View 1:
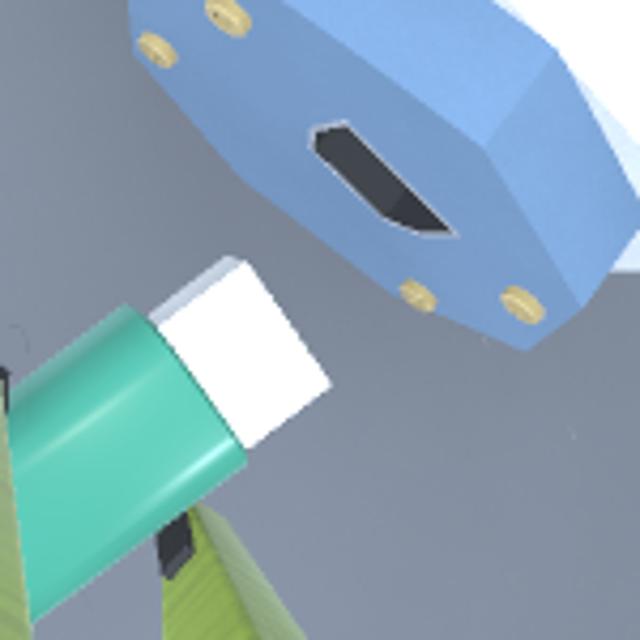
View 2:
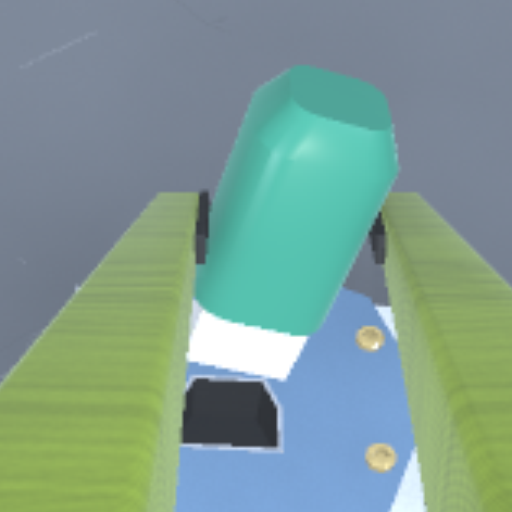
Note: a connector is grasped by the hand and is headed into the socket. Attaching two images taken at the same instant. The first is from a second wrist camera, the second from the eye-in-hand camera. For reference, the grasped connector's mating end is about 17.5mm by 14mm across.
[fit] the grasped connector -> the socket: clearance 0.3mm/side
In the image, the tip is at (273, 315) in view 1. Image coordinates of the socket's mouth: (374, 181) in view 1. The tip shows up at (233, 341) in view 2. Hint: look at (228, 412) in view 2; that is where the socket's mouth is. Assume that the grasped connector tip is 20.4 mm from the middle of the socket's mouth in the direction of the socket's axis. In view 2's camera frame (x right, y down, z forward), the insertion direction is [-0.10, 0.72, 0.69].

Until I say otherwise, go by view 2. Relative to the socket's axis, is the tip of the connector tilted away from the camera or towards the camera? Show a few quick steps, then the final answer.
If it were straight, the connector would be seen about 39° from end-on
It's seen about 48° from end-on
Its tail end leans 48 - 39 = 9° away from the camera, so its tip points towards the camera
Answer: Towards
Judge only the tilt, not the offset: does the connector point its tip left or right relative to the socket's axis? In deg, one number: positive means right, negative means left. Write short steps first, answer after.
Tip at (233, 341)
50 mm back along its center line: (339, 98)
If it were straight, that would be at (264, 109)
The difference has a component of 74.2 px right
At about 7.26 px/mm, that's 74.2 / 7.26 = 10.2 mm
Its tail end leans asin(10.2 / 50) = 12° that way, so its tip points left
Answer: -12
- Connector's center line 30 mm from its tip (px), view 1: (68, 470)
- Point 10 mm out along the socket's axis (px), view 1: (324, 244)
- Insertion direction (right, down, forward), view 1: [0.63, -0.77, 0.03]
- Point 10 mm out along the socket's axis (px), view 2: (232, 380)
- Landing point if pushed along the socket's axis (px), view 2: (224, 409)
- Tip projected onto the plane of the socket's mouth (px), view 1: (376, 185)
